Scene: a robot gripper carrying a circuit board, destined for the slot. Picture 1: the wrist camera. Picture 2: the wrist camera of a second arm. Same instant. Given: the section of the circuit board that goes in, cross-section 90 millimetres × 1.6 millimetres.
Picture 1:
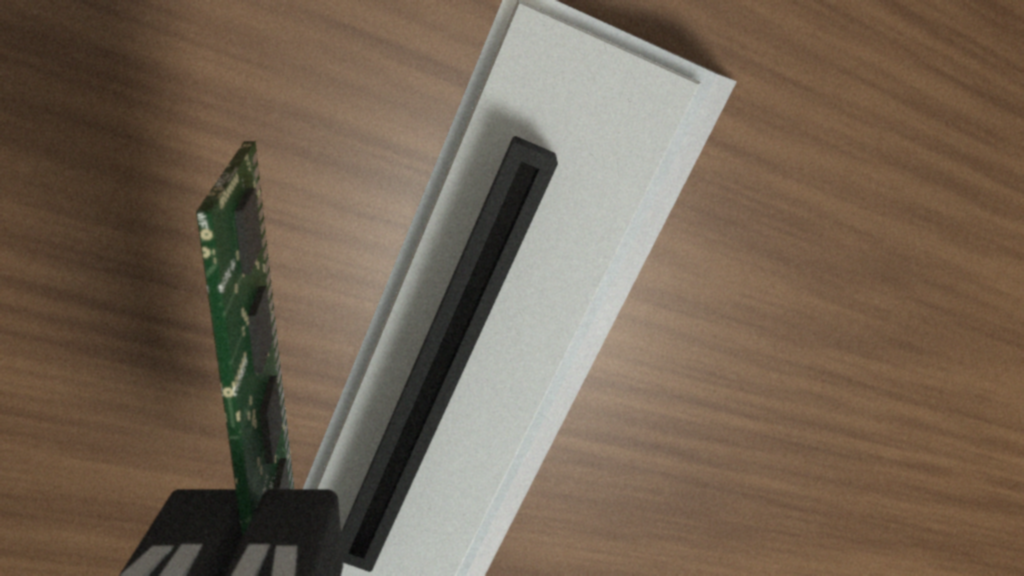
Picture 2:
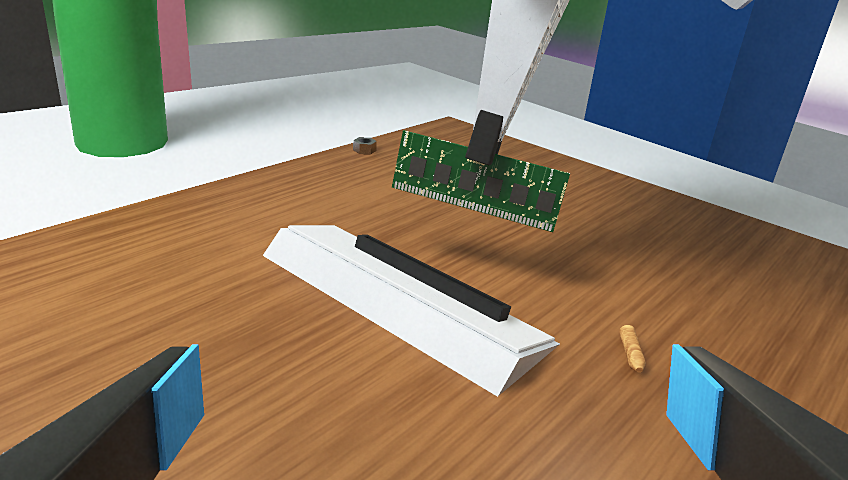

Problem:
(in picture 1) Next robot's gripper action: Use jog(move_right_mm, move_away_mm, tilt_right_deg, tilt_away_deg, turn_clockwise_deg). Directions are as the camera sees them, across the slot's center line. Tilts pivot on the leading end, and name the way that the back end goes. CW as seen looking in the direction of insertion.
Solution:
jog(23.3, 0.7, -7, -1, 23)
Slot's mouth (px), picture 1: (435, 377)
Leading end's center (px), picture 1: (281, 418)
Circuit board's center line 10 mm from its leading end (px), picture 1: (273, 453)
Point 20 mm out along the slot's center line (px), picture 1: (426, 427)
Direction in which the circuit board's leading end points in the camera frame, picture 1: [-0.11, -0.39, 0.91]
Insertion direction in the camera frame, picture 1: [0.00, -0.35, 0.94]
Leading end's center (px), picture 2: (470, 209)
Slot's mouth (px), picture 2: (429, 268)
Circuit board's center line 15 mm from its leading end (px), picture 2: (477, 182)
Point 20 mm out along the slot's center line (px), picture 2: (440, 231)
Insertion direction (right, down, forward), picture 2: [-0.28, 0.93, 0.23]
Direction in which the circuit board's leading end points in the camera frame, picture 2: [-0.20, 0.92, 0.32]
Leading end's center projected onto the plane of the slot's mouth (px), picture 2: (452, 265)
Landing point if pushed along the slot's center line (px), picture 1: (322, 337)

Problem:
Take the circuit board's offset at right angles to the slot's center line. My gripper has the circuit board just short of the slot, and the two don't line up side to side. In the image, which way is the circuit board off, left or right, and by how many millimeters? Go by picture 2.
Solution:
Right, 11.5 mm

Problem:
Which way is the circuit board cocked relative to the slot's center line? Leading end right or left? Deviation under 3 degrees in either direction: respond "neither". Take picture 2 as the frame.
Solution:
Right

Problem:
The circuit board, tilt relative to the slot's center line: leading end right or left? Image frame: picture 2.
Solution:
Right
